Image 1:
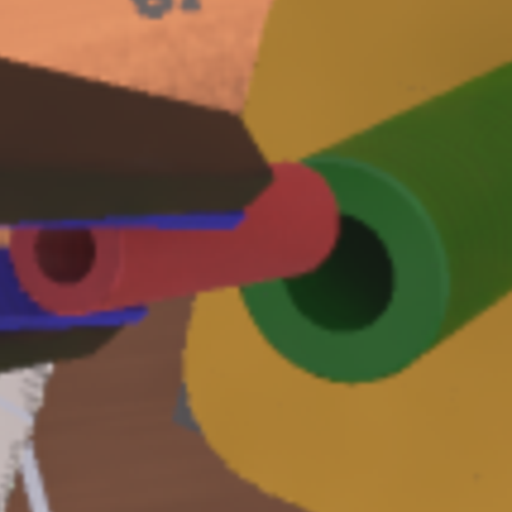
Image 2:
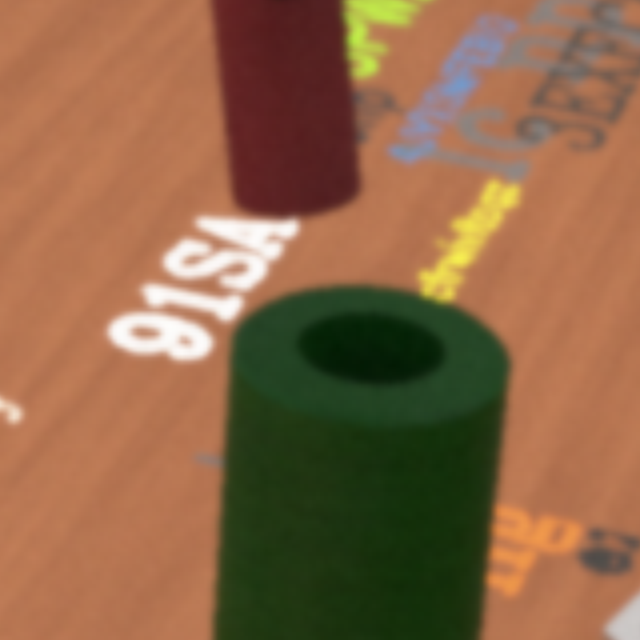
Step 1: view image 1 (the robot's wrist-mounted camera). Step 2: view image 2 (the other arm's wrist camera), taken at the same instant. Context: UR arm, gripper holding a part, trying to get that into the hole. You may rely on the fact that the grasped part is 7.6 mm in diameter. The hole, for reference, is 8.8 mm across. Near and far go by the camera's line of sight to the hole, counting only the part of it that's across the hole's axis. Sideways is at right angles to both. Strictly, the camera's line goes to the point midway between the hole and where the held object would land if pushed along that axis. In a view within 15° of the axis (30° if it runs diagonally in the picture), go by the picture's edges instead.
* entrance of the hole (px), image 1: (337, 272)
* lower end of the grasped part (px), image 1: (287, 218)
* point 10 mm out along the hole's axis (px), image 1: (273, 310)
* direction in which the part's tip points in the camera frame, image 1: [0.38, -0.07, 0.92]
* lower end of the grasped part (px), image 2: (297, 192)
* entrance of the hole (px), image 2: (371, 348)
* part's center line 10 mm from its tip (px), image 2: (280, 29)
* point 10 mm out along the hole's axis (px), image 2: (384, 194)
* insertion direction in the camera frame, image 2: [-0.10, 0.85, 0.52]
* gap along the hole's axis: 8.2 mm
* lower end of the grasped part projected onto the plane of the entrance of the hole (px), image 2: (288, 316)
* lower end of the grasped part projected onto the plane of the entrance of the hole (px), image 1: (339, 191)
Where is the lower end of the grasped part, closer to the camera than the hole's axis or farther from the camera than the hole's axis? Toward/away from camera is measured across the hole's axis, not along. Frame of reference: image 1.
closer
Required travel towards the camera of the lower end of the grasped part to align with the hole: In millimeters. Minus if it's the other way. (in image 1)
-3.2
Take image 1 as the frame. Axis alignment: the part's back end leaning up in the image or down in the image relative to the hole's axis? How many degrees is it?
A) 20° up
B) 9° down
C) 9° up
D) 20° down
C
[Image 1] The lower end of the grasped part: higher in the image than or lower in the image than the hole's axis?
higher
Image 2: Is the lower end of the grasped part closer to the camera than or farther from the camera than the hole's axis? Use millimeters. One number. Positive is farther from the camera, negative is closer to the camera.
3.0
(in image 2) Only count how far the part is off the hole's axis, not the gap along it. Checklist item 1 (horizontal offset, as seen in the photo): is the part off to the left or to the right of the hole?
Left
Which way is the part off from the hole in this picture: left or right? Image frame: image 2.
left
